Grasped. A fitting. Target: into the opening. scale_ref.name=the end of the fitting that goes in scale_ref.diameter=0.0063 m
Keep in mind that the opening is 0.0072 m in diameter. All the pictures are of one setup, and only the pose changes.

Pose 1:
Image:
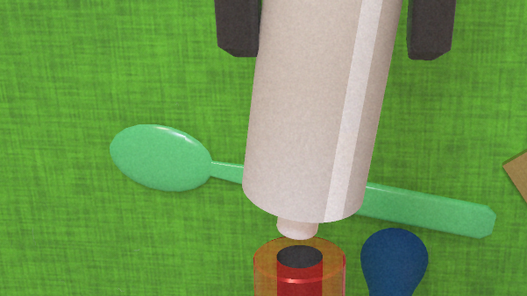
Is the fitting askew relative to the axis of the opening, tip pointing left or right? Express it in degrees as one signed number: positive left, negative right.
7.6
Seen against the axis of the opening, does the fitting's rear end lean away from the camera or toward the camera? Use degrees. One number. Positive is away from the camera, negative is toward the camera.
-4.3

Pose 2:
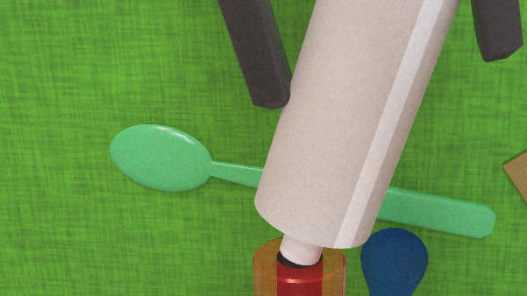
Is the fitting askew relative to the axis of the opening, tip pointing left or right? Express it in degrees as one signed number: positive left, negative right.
16.9
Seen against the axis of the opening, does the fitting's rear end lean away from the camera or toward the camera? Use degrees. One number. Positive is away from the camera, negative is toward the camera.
0.8
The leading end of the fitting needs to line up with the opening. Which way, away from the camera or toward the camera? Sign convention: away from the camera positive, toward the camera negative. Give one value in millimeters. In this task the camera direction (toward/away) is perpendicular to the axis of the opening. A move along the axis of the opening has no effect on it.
1.2

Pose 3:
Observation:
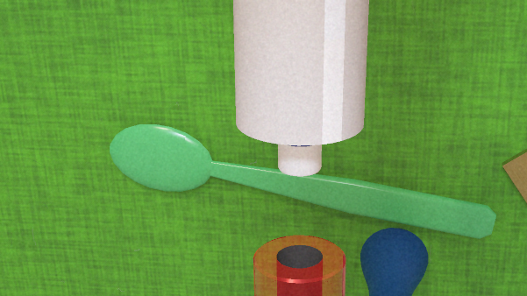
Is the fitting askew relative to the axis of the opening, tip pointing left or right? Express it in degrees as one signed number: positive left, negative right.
0.5
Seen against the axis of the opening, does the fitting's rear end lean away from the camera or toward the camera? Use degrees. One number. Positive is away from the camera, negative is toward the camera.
2.2
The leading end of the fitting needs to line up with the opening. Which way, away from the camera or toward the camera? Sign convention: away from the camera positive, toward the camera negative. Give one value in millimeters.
1.3

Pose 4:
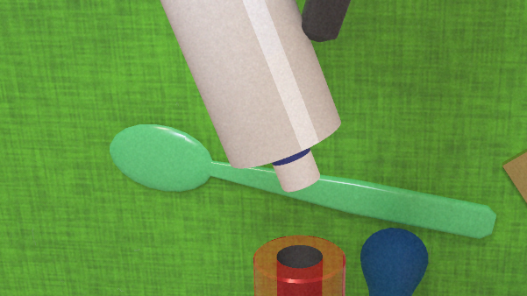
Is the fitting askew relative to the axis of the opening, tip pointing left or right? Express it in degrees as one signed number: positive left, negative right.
-21.0
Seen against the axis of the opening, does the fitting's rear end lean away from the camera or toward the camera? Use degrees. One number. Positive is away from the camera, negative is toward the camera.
8.3
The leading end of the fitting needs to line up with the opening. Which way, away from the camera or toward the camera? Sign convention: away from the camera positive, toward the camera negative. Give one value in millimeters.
-5.6

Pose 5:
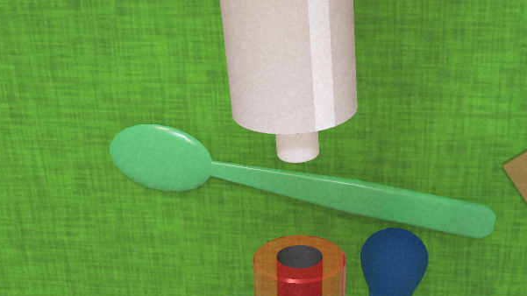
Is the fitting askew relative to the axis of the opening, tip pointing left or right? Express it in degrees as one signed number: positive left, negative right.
-3.8
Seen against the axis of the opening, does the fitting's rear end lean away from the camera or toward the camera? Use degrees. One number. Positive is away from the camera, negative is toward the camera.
0.3
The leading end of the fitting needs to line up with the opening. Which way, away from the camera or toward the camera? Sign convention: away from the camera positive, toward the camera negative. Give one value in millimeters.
-2.6

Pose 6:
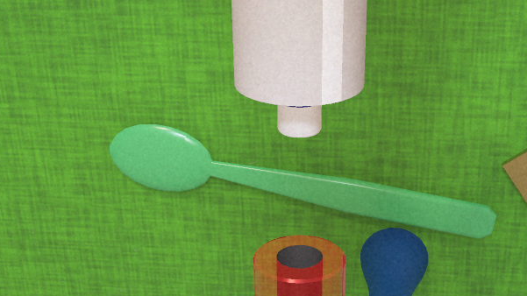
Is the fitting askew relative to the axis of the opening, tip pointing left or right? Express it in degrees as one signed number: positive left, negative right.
0.0
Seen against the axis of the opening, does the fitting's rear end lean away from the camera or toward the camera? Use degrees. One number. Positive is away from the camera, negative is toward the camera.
0.0
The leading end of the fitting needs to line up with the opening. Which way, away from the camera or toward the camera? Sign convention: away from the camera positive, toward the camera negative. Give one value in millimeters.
0.0

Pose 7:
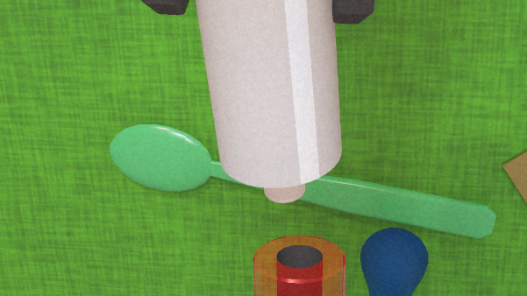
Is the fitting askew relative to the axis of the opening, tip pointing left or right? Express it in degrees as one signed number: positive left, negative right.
-4.4
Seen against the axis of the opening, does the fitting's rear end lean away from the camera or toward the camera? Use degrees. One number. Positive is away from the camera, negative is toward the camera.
-8.8
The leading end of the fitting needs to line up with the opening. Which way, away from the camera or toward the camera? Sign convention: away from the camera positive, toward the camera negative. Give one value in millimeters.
-3.6

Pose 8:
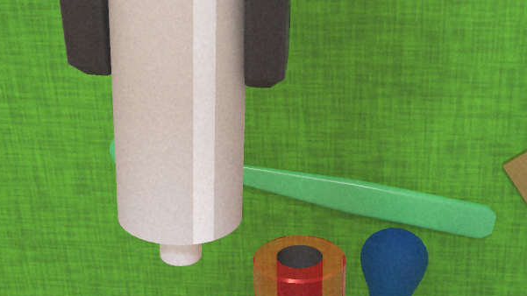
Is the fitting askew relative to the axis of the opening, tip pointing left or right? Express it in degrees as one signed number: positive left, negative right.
3.2
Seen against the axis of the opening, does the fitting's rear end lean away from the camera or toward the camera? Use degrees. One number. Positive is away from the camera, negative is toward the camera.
0.0
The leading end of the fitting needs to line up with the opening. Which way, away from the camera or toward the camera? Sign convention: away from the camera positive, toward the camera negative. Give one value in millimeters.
0.7
